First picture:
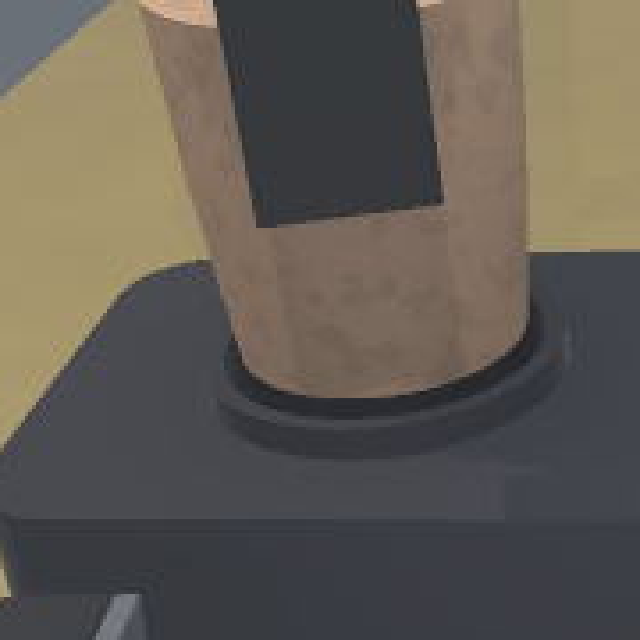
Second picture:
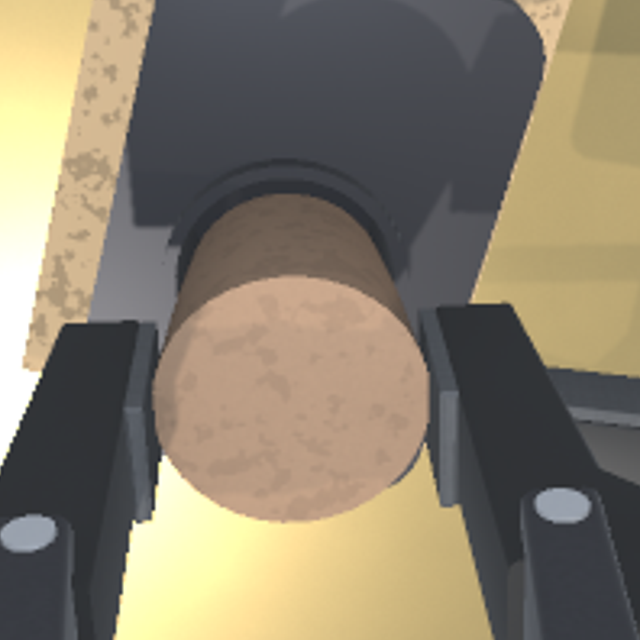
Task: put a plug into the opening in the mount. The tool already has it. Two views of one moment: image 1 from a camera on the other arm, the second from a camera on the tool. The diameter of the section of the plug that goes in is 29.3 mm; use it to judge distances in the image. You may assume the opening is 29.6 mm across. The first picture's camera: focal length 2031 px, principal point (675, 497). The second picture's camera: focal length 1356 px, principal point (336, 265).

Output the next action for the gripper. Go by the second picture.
It's lined up and straight, so slide it straight in.
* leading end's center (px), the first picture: (385, 329)
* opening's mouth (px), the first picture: (386, 339)
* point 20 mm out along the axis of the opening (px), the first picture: (353, 132)
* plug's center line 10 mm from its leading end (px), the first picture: (369, 228)
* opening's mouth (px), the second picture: (285, 282)
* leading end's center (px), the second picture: (286, 285)
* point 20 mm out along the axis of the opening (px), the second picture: (288, 347)
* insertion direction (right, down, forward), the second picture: [-0.05, -0.39, 0.92]
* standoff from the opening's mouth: 1 mm
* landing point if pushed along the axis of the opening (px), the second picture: (286, 282)
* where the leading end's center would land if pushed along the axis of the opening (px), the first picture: (386, 340)
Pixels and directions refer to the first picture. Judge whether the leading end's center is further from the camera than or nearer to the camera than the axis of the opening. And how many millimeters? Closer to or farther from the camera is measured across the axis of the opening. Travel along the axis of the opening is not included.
0 mm
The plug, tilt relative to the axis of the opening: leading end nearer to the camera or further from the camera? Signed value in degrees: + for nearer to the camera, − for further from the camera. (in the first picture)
0.0
